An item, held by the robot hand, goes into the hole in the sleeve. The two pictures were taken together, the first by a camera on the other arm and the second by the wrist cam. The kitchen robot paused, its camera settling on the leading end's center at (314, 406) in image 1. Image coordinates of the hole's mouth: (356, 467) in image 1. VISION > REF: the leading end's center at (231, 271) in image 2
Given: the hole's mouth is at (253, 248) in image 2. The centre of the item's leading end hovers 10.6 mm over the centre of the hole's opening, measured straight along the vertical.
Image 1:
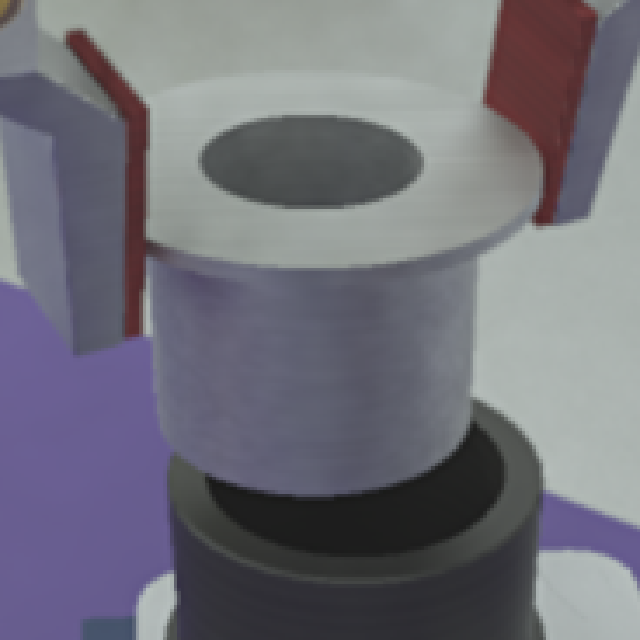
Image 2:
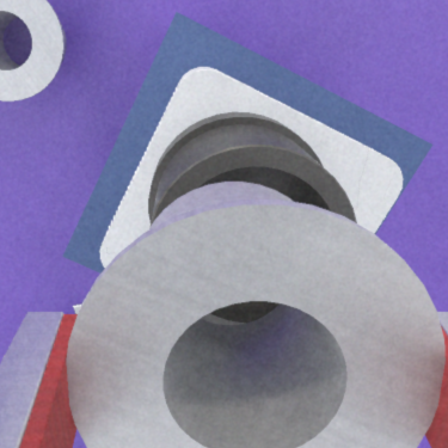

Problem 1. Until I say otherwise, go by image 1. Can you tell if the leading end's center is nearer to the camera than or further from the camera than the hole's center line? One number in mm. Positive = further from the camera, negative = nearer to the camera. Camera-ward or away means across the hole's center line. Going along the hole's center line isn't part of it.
-3

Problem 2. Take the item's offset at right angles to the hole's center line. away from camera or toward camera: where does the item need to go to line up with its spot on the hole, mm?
away from camera, 3 mm

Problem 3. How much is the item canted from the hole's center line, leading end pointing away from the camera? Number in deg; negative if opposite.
0

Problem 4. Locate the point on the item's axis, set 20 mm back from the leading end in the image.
(313, 253)

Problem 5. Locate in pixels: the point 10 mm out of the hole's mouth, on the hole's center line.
(356, 398)

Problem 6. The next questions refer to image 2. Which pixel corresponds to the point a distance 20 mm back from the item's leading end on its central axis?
(244, 332)

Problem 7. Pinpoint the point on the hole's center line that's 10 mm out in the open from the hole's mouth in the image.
(260, 269)

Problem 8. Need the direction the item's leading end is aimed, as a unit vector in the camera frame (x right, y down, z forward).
[0.00, -0.25, 0.97]

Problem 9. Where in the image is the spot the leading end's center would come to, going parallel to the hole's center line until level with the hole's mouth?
(227, 248)

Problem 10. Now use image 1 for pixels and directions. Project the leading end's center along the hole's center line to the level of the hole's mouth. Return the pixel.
(316, 481)

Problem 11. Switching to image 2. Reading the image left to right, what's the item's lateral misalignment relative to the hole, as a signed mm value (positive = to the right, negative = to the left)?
-6 mm

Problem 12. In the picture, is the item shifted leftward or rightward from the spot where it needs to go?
It's shifted leftward.

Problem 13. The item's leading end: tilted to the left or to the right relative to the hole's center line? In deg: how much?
0°
